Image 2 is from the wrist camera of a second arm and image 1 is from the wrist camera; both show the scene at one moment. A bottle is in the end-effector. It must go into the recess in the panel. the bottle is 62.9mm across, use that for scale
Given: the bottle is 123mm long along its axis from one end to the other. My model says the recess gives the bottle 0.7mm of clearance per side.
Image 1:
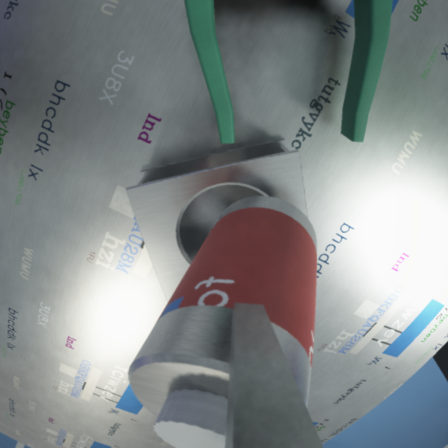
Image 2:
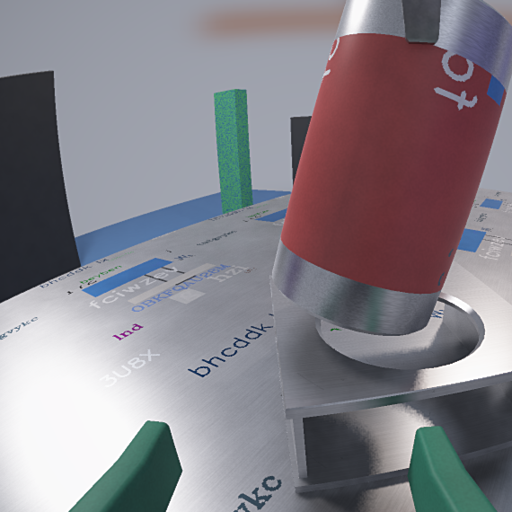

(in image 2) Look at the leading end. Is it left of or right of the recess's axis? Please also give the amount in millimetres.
Left, 20 mm
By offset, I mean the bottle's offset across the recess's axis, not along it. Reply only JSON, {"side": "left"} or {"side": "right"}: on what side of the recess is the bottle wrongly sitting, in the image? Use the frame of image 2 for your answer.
{"side": "left"}
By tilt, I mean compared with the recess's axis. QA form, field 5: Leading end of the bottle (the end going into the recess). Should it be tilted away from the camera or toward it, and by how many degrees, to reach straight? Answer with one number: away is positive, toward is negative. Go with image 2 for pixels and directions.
6°
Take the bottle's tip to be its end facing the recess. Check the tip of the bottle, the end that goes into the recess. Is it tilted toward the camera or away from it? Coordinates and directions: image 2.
Toward the camera
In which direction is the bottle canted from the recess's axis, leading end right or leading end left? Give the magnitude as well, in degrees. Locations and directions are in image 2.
Left, 16°
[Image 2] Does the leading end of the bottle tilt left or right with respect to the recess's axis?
Left
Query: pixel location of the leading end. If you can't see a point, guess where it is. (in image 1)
(264, 242)
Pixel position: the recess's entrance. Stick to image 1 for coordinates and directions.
(230, 235)
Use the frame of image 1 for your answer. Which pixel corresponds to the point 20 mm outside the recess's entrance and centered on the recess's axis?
(231, 251)
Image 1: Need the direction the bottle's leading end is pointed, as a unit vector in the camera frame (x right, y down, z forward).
[0.28, -0.44, 0.85]
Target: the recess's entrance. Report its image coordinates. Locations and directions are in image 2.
(400, 318)
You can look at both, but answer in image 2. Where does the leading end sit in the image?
(350, 296)
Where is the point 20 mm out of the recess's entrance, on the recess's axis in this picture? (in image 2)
(404, 271)
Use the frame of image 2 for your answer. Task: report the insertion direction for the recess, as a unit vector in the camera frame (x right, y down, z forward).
[0.02, 0.90, 0.44]
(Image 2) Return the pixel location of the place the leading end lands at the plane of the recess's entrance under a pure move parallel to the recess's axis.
(350, 317)
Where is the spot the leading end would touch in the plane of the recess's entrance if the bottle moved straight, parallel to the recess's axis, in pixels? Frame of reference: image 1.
(262, 235)
